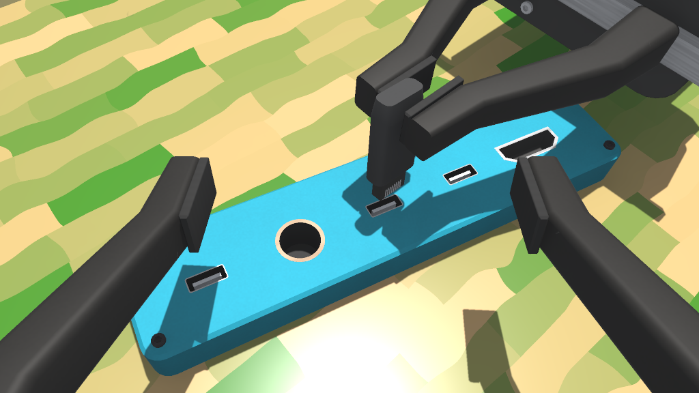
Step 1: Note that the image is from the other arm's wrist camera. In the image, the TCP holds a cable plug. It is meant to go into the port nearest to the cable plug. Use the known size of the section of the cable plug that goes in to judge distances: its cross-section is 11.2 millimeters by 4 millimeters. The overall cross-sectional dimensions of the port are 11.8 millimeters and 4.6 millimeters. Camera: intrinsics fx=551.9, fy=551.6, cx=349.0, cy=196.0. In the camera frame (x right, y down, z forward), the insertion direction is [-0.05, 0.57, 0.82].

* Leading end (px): [387, 189]
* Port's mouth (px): [384, 205]
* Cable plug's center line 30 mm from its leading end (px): [396, 119]
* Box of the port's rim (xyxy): [365, 194, 402, 216]
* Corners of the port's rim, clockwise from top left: [365, 206], [395, 194], [402, 204], [372, 216]
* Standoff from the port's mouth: 0.9 cm
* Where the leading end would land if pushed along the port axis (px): [385, 205]
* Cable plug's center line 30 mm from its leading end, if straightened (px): [399, 127]

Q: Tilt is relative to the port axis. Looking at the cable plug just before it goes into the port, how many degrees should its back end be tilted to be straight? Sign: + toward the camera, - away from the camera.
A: +6°

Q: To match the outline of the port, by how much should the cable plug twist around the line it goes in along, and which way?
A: Clockwise, 15°.

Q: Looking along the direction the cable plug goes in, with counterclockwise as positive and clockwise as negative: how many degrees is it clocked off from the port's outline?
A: 15°

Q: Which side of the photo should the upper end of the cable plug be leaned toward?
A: The right.

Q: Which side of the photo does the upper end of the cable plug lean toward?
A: The left.
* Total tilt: 7°
